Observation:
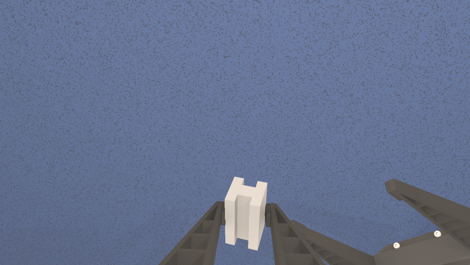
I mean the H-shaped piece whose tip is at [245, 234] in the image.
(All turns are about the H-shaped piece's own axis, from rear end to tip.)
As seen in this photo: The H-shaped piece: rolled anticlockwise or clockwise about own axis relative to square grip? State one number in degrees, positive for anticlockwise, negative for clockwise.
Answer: -13

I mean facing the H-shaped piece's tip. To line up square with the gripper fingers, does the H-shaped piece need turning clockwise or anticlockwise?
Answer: Clockwise
